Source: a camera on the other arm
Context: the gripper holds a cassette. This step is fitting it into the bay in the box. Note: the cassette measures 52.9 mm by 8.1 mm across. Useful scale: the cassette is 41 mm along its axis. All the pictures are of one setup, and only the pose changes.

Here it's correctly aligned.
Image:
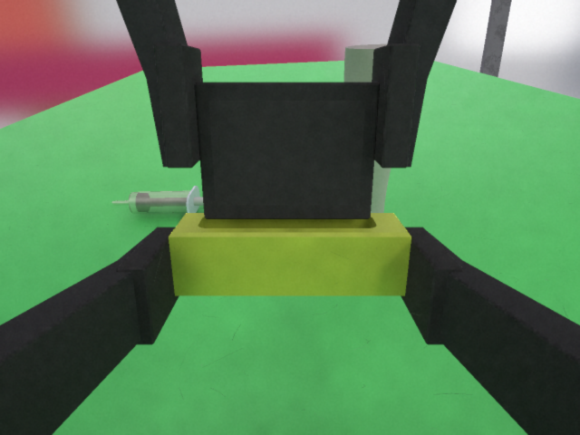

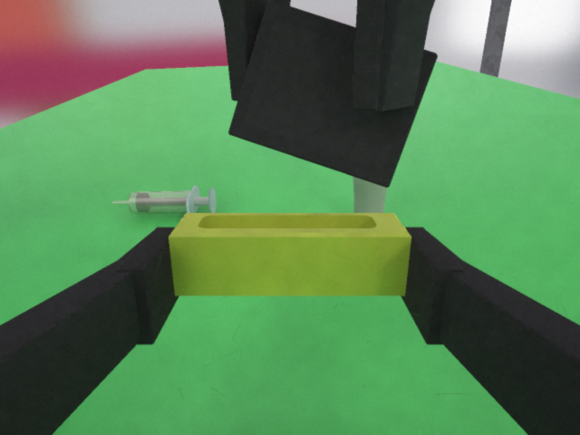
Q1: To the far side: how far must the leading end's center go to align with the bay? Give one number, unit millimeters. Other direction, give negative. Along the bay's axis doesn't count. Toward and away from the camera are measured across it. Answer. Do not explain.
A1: -3.1
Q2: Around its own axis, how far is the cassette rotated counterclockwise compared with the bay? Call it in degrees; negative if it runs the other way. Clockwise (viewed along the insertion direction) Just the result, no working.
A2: -7
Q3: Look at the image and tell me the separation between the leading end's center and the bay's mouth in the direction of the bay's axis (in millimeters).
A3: 19.4 mm

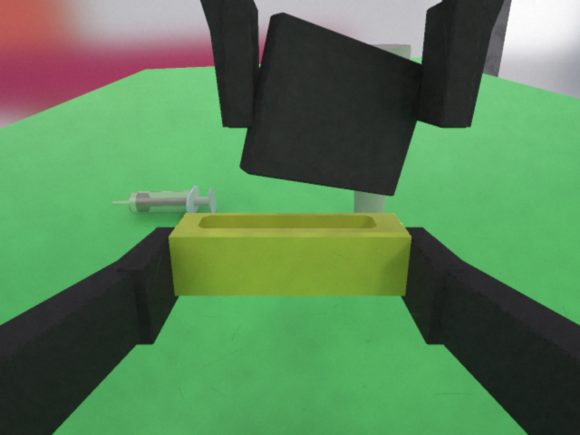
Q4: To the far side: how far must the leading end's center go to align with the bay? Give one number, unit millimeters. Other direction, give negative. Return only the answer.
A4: +2.6
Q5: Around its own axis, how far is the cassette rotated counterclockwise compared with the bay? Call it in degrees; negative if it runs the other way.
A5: +25
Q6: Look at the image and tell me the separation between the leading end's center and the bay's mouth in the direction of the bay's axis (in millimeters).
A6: 13.6 mm
